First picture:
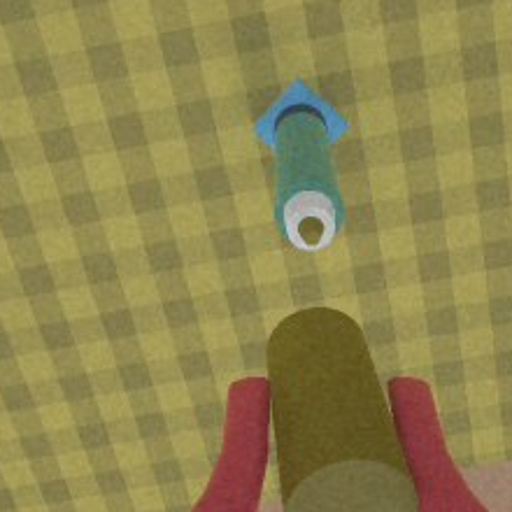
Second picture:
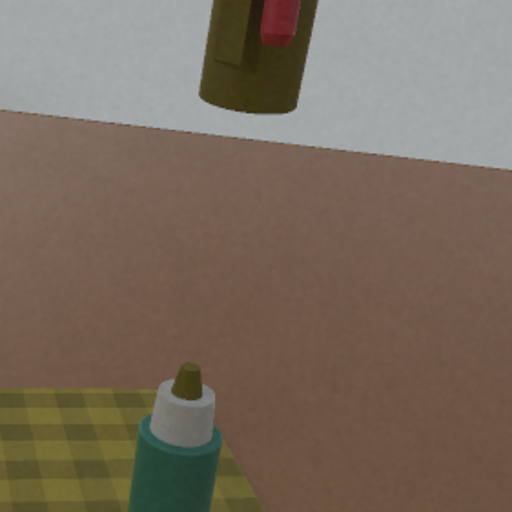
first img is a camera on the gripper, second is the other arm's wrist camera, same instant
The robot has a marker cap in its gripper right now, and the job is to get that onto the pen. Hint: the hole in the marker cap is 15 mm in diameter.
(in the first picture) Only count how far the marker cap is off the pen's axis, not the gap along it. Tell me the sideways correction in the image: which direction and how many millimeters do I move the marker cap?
Right, 1.4 mm
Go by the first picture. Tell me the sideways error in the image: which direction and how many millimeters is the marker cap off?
Left, 1.4 mm
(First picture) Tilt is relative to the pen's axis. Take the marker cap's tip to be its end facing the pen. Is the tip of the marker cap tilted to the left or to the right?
The tip is tilted to the left.
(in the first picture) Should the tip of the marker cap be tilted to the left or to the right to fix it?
The tip should be tilted to the right.
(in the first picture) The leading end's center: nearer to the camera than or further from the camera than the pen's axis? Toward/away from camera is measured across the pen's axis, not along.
nearer
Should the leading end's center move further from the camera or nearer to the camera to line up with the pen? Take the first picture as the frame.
further
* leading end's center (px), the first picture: (316, 350)
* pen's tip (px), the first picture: (311, 238)
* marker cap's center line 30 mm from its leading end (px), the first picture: (340, 461)
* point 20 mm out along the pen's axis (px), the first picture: (315, 276)
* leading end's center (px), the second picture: (246, 101)
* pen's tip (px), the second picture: (190, 366)
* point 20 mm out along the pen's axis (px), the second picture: (204, 277)
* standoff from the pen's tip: 55.0 mm
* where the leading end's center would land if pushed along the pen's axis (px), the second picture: (204, 364)
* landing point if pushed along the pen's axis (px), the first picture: (304, 227)
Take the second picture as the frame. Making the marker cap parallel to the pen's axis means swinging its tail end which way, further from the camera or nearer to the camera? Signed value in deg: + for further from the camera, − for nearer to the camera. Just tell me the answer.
4
